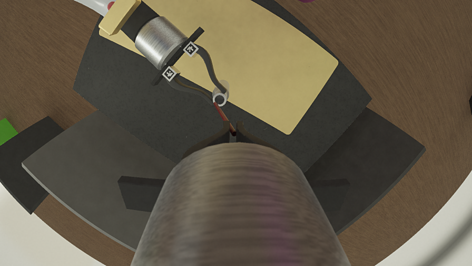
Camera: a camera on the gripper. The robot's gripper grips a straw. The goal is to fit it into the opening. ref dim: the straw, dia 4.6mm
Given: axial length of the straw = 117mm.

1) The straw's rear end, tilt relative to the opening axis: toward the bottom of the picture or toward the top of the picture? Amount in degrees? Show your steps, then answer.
Tip at (215, 103)
50 mm back along its center line: (221, 112)
If it were straight, that would be at (212, 113)
The difference has a component of 0.4 px toward the top of the picture
At about 0.84 px/mm, that's 0.4 / 0.84 = 0.5 mm
Its rear end leans asin(0.5 / 50) = 1° that way, so its tip points toward the bottom of the picture
Answer: 1° up
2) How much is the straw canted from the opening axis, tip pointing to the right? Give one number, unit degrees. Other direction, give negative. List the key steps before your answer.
Tip at (215, 103)
50 mm back along its center line: (221, 112)
If it were straight, that would be at (212, 113)
The difference has a component of 8.9 px to the right
At about 0.87 px/mm, that's 8.9 / 0.87 = 10.2 mm
Its rear end leans asin(10.2 / 50) = 12° that way, so its tip points to the left
Answer: -12
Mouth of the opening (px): (219, 99)
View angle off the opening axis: 13°
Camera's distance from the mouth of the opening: 28.8 cm
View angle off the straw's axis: 15°
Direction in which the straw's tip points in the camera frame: [-0.23, -0.35, 0.91]
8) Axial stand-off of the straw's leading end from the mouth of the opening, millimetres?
Unclear when looking along the axis: probably 0 to 23 mm. A side view would settle it.
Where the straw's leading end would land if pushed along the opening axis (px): (215, 101)
